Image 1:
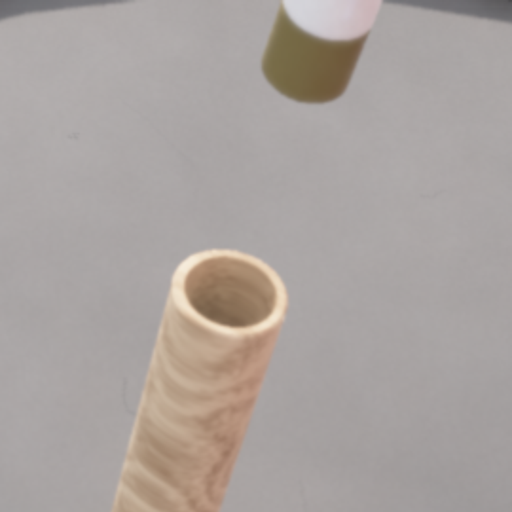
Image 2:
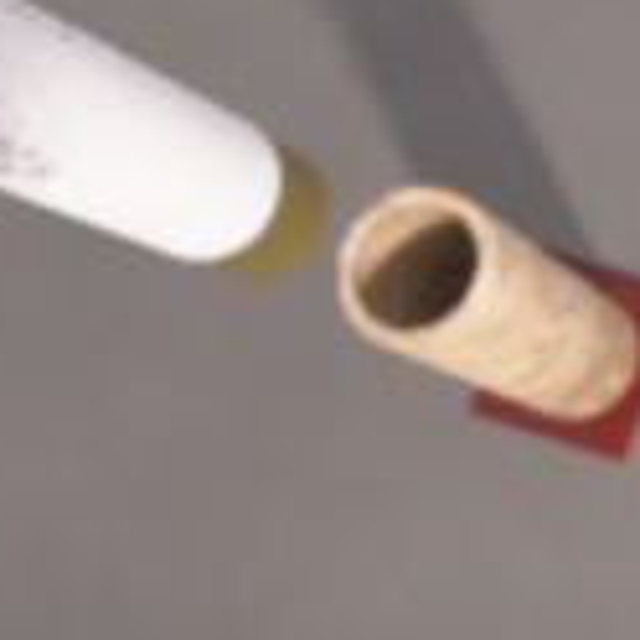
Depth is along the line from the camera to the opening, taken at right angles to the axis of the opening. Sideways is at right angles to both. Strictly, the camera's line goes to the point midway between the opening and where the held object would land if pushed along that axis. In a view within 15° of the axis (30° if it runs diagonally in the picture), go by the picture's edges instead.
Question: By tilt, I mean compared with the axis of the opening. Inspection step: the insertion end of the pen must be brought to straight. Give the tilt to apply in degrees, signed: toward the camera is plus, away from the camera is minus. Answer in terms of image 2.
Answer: -3°
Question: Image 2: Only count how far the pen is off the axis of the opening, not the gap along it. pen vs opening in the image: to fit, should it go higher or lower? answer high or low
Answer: high
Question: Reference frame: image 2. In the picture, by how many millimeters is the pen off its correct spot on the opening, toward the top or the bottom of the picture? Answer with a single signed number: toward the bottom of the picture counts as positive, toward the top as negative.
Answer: +2 mm
